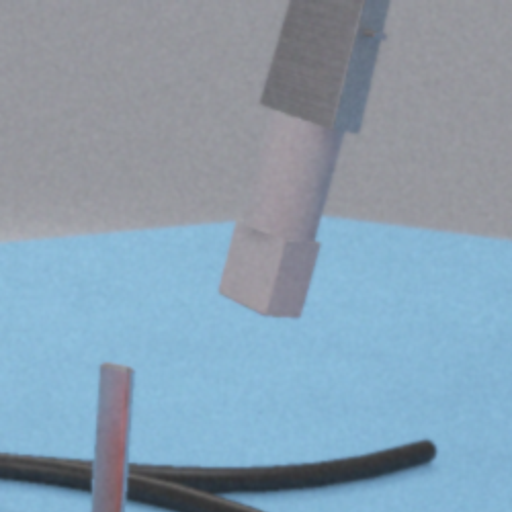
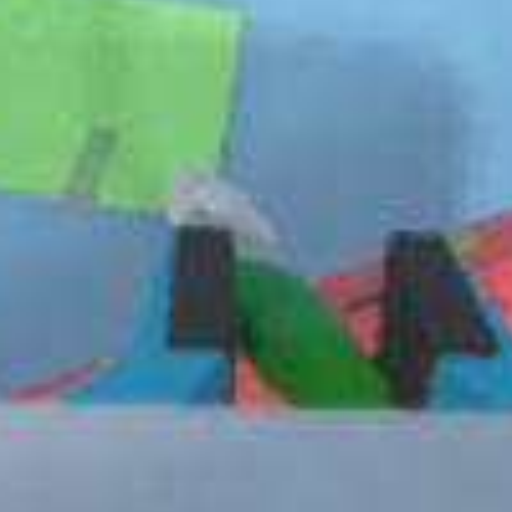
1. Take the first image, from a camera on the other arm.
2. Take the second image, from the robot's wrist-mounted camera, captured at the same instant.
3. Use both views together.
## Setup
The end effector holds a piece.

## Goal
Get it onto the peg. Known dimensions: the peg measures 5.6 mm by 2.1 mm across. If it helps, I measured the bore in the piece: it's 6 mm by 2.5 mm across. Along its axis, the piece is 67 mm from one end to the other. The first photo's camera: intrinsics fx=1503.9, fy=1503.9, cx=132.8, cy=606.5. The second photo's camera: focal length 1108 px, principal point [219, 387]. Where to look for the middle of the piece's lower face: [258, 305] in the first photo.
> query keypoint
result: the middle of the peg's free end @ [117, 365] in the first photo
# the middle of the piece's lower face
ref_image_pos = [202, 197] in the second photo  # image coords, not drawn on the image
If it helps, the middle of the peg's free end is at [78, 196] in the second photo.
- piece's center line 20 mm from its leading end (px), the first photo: [298, 157]
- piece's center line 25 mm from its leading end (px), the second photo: [235, 247]
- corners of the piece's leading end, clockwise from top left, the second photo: [182, 160], [244, 192], [221, 233], [159, 202]
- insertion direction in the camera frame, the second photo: [-0.01, -0.41, 0.91]
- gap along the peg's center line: 10.4 mm
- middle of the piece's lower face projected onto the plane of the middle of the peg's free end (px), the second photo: [202, 179]
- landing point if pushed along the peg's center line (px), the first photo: [251, 382]
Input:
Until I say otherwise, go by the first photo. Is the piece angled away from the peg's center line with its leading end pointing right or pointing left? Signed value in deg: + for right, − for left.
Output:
-9.2
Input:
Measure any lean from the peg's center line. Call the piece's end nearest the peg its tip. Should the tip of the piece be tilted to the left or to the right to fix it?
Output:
The tip should be tilted to the right.
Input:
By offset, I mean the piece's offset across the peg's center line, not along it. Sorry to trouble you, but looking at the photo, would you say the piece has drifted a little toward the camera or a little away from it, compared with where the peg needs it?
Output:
toward
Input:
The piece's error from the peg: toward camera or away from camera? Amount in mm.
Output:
Toward camera, 4.6 mm.
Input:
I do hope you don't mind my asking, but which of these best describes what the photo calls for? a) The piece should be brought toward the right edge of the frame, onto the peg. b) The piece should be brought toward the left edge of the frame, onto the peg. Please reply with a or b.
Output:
b
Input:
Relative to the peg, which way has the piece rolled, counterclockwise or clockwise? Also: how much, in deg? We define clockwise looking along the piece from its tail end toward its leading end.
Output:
19.8° clockwise
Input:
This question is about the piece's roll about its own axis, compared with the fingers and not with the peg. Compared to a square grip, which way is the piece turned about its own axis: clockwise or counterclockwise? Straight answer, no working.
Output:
clockwise
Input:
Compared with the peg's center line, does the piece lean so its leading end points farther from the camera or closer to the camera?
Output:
farther
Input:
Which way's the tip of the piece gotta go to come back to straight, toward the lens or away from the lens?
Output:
Toward
